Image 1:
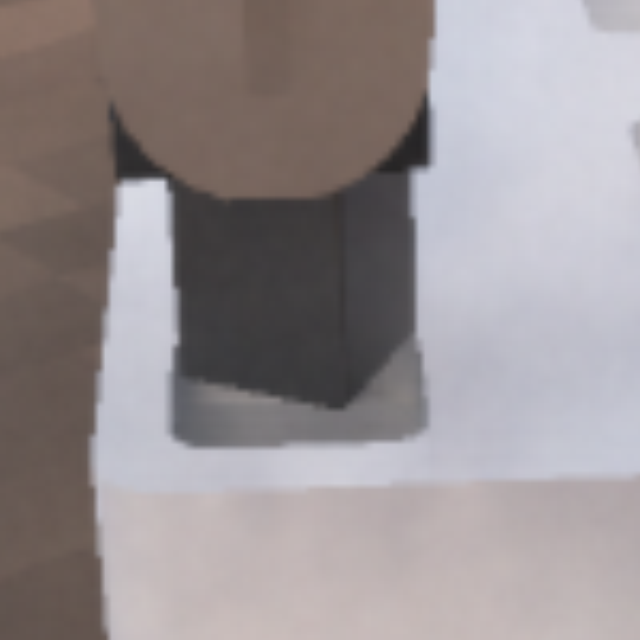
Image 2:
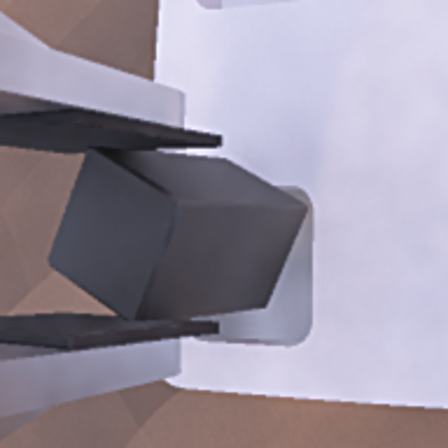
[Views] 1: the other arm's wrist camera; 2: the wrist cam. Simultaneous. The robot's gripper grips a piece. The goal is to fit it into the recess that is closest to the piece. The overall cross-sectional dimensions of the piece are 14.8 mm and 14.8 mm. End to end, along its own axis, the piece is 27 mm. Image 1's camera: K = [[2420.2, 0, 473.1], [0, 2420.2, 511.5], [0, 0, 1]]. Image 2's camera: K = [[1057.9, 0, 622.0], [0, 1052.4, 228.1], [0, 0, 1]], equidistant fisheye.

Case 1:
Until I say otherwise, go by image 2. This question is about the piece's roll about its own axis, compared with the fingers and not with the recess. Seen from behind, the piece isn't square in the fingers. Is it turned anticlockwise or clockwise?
clockwise
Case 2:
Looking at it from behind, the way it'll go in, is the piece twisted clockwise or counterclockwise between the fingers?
clockwise
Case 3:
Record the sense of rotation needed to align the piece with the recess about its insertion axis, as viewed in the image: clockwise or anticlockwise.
anticlockwise
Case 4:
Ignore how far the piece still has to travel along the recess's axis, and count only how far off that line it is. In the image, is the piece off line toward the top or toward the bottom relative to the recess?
Toward the top
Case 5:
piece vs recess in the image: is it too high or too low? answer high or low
high
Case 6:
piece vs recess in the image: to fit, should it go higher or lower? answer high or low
low
